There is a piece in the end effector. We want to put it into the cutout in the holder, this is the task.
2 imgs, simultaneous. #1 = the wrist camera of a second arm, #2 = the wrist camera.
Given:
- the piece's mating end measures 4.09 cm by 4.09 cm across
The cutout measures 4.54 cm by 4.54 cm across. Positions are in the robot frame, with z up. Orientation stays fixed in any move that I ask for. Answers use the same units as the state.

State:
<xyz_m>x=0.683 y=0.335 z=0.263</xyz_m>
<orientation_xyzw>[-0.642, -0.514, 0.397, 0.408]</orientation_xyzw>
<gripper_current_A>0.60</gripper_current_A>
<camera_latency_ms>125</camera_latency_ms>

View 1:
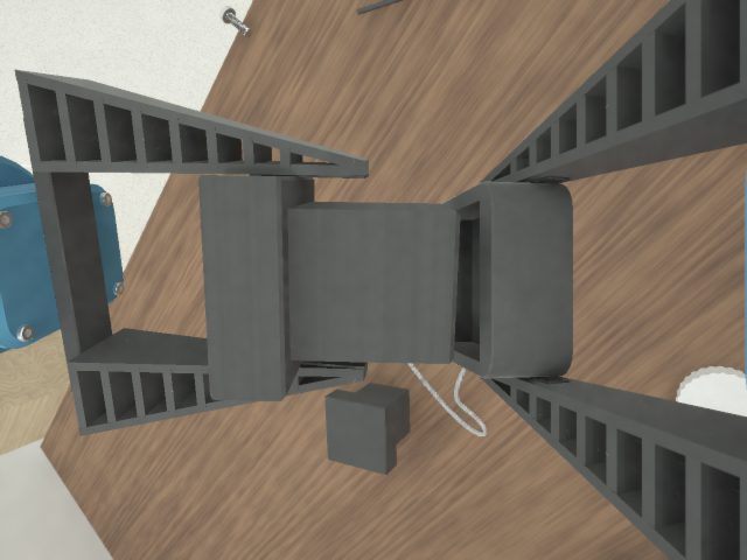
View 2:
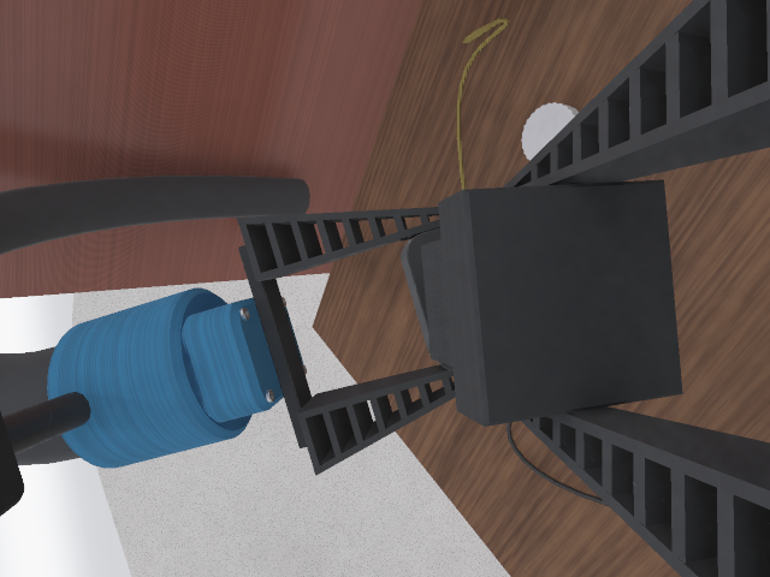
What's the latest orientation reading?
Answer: [-0.642, -0.514, 0.397, 0.408]
